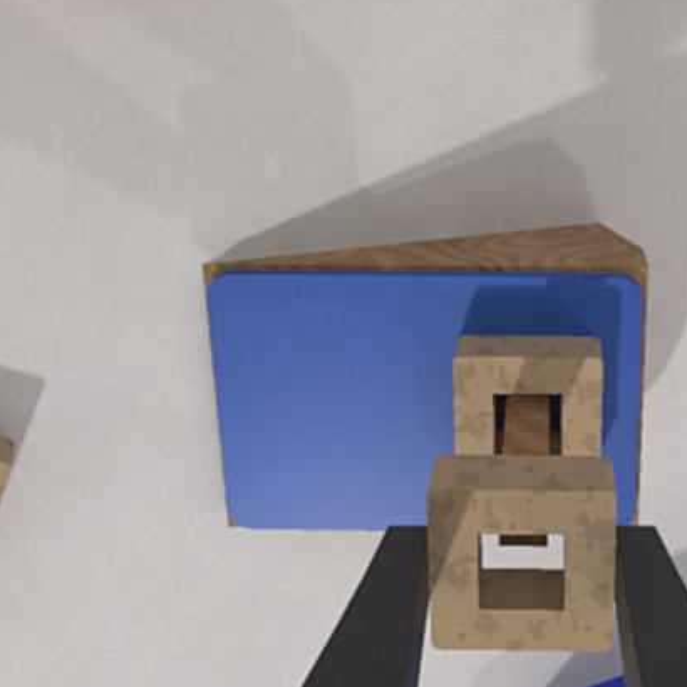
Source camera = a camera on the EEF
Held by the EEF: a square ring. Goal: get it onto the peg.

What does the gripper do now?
It's lined up and straight, so guide it straight on.
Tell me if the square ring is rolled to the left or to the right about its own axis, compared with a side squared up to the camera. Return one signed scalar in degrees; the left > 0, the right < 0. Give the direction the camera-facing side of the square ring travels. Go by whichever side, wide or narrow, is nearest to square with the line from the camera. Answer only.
2
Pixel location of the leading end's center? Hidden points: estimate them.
(523, 532)
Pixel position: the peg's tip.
(523, 524)
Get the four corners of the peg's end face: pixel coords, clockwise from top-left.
(498, 502), (548, 503), (547, 546), (498, 546)
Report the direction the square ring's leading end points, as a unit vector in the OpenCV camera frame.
[0.02, -0.33, 0.94]
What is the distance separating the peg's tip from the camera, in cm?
13.9 cm
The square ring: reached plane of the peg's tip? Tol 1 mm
Yes
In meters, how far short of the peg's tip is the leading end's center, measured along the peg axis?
0.000 m
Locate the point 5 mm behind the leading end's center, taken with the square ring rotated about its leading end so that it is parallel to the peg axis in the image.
(522, 555)
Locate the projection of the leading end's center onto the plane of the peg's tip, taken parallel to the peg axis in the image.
(523, 531)
